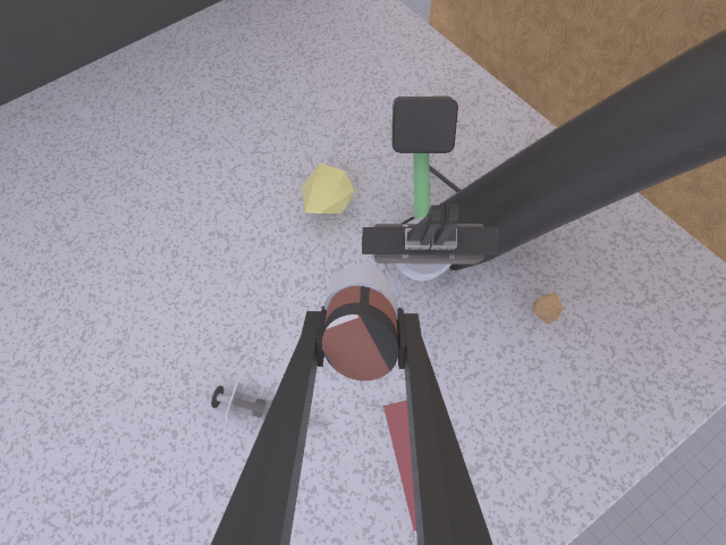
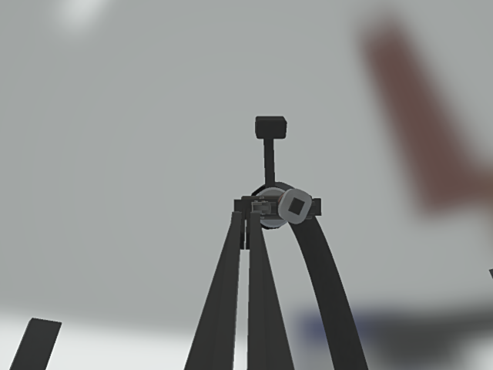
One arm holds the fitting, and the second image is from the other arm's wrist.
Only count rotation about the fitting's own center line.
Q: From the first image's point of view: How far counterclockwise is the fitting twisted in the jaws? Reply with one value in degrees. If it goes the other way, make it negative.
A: 25.2
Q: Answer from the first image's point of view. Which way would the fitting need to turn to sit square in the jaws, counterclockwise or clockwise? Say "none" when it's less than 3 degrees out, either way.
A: clockwise
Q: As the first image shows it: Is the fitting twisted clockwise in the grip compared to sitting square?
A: no
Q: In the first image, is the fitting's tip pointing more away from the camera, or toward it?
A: away
